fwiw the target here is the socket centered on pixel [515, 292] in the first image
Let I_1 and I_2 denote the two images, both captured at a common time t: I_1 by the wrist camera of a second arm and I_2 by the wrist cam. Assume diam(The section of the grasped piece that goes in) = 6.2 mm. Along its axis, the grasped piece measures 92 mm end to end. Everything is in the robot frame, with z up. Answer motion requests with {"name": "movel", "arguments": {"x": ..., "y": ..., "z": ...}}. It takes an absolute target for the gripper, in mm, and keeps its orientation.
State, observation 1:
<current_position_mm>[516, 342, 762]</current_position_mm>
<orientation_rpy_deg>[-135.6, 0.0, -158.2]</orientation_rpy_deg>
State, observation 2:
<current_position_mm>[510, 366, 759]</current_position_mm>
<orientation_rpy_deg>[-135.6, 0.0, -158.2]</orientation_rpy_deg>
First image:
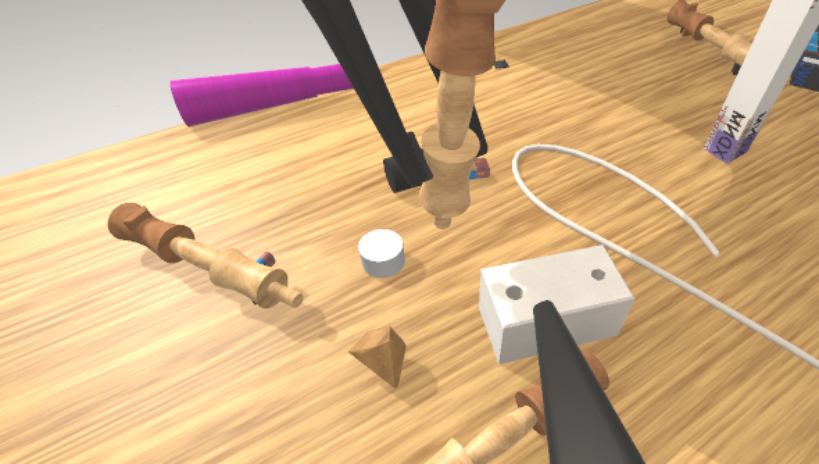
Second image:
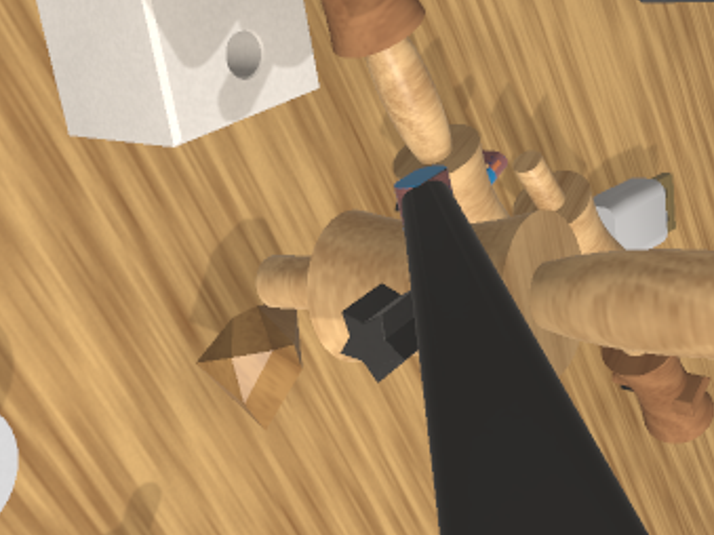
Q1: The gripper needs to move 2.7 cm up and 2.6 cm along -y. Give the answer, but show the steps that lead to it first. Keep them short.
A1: Now at [510, 366, 759]
Move by [0, -26, 27]
x: 510 + 0 = 510
y: 366 - 26 = 340
z: 759 + 27 = 786
Final answer: {"name": "movel", "arguments": {"x": 510, "y": 340, "z": 786}}
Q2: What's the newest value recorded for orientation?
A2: [-135.6, 0.0, -158.2]
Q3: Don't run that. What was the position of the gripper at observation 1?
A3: [516, 342, 762]
